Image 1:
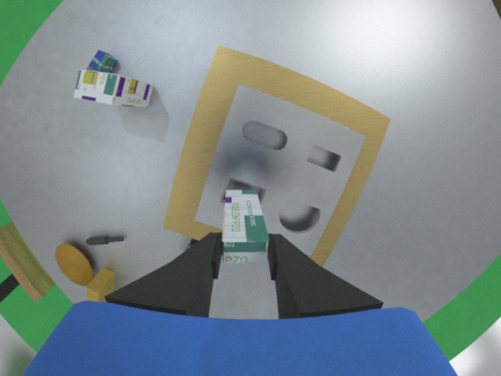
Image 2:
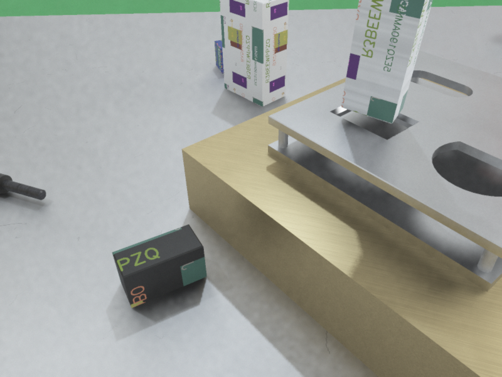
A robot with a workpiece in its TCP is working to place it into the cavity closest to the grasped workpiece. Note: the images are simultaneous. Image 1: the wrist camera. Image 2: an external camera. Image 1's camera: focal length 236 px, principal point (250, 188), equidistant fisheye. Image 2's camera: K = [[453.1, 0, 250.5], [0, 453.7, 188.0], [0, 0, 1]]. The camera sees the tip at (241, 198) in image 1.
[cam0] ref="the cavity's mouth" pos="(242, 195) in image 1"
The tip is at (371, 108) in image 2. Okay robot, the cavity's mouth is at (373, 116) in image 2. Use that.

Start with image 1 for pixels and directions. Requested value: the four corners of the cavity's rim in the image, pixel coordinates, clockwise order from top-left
(229, 179), (263, 190), (255, 211), (222, 200)

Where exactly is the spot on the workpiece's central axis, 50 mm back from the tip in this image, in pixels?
(243, 226)

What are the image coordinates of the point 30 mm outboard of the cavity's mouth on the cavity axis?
(242, 208)

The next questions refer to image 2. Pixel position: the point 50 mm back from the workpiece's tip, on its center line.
(394, 4)

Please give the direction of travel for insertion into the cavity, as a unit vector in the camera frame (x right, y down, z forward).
[0.01, 0.78, 0.62]

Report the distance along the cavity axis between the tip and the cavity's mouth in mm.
4.1 mm

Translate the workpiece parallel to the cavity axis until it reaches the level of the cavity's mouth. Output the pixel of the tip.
(370, 116)

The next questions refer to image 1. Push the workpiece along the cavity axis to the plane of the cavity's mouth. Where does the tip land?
(241, 196)

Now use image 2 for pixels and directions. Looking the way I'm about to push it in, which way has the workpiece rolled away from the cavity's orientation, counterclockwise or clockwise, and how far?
Counterclockwise, 18°.

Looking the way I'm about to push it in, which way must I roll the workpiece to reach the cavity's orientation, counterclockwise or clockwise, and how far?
Clockwise, 18°.

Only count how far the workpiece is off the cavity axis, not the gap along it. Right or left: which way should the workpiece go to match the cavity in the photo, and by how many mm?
Right, 1.5 mm

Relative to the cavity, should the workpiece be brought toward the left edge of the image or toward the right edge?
It should be brought toward the right edge.

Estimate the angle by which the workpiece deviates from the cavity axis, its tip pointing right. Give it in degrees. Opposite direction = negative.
-2

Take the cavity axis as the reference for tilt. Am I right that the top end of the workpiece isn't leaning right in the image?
No

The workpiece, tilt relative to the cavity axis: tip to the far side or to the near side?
Far side

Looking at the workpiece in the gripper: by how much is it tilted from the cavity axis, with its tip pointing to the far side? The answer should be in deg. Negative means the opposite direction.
3

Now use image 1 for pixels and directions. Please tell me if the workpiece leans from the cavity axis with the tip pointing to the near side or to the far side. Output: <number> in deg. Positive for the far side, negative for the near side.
-2
